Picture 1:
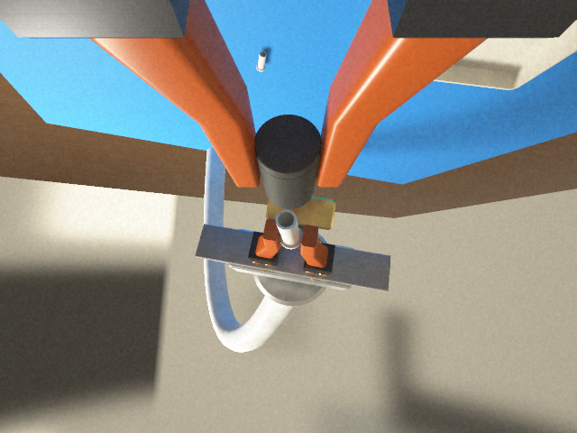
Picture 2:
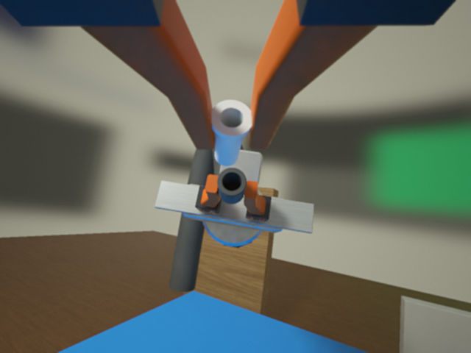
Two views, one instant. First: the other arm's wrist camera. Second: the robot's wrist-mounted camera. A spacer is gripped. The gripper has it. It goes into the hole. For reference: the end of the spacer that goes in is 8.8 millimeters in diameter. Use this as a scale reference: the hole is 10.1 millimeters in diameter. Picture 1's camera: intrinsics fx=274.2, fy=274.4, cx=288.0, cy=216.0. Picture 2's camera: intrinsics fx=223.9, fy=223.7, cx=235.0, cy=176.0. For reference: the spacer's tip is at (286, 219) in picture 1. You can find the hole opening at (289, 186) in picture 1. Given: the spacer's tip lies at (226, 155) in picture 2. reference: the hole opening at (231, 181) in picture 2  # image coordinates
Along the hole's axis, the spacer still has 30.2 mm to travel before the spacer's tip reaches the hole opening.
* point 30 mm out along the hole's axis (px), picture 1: (291, 216)
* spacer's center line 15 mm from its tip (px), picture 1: (289, 231)
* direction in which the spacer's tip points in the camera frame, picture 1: [-0.10, -0.37, -0.92]
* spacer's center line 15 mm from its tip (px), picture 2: (229, 135)
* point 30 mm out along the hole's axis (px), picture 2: (231, 160)
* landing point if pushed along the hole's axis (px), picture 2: (228, 178)
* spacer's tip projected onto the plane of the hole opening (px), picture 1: (282, 190)

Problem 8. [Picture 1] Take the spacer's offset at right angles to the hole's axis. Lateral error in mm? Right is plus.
-2.2 mm

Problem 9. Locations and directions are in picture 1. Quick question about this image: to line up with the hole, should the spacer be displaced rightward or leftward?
It should be displaced rightward.

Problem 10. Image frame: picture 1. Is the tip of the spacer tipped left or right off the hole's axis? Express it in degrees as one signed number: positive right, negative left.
-4

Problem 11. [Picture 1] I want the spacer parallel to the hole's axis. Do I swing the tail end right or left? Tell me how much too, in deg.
4° left

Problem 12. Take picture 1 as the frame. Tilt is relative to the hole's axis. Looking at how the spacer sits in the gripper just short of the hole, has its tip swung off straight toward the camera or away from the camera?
Its tip has swung 5° away from the camera.

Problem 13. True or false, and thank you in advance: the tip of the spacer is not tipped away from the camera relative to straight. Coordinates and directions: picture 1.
False

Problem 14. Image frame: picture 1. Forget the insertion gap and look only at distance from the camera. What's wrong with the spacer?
Too close to the camera.

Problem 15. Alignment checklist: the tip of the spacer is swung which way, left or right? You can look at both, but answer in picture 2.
left

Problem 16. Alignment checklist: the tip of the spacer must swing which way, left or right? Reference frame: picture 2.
right

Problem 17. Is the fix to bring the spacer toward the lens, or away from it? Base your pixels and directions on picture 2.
Toward the lens, 1.8 mm.

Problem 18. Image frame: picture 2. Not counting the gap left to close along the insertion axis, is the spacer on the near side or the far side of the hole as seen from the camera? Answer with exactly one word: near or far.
far
